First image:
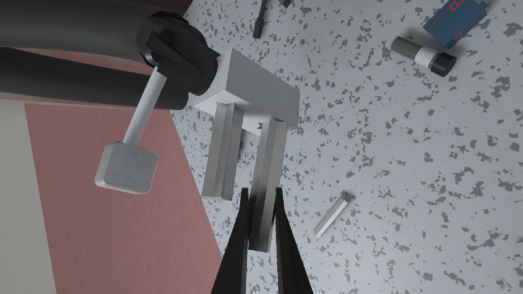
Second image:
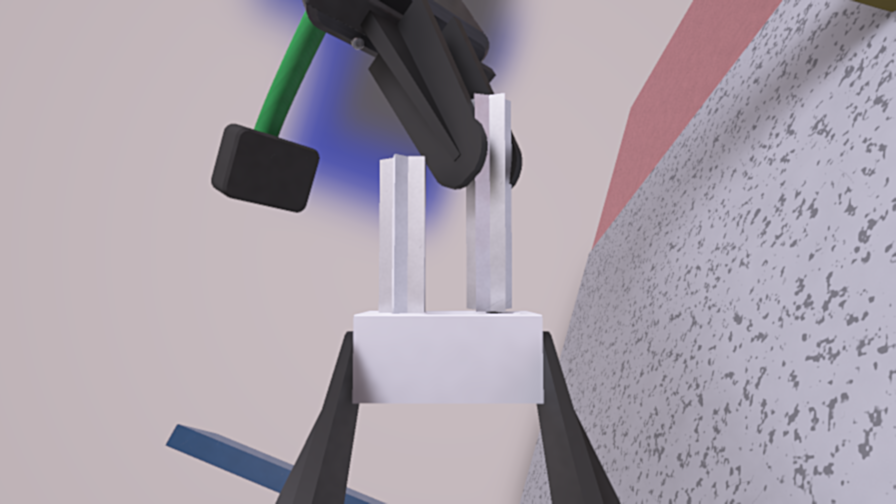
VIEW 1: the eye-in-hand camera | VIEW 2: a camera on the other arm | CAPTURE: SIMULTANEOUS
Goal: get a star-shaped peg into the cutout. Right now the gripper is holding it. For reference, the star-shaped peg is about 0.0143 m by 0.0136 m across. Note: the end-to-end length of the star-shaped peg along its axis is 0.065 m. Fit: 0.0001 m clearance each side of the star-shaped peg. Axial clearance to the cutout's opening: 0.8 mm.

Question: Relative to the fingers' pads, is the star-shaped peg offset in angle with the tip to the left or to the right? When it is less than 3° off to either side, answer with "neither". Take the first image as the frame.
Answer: Right
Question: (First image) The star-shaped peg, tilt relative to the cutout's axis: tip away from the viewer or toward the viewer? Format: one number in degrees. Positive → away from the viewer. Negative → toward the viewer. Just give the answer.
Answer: -3.3
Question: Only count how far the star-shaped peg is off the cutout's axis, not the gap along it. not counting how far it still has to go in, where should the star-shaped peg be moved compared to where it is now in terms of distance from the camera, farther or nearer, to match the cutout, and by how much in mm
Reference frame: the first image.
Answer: farther, 7.1 mm
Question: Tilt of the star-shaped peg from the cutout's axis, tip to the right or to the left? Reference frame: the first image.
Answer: Right
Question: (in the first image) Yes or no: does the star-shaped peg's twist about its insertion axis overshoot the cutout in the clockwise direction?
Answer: Yes
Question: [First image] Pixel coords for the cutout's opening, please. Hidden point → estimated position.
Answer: (268, 127)
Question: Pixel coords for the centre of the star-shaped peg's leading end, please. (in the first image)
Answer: (276, 124)
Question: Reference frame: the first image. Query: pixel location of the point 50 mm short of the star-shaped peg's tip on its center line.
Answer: (260, 218)
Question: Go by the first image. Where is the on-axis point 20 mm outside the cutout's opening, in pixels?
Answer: (265, 161)
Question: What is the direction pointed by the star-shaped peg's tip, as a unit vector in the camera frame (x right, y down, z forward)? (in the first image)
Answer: [0.16, -0.95, 0.28]
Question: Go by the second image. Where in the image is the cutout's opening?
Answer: (498, 312)
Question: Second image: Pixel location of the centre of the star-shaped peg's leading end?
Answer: (489, 309)
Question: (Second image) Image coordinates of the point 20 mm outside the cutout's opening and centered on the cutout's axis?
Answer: (497, 245)
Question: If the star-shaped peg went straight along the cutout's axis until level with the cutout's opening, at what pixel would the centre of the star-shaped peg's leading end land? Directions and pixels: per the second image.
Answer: (489, 311)
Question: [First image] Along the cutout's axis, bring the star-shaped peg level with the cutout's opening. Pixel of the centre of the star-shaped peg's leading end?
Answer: (276, 122)
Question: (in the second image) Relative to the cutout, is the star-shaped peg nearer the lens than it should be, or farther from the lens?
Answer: Farther
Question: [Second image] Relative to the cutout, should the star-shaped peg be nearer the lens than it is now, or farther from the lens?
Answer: Nearer
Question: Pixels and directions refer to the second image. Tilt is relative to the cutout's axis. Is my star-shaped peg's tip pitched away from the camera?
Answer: Yes.
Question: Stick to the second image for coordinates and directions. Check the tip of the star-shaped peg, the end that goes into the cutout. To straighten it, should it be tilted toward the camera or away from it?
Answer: Toward the camera
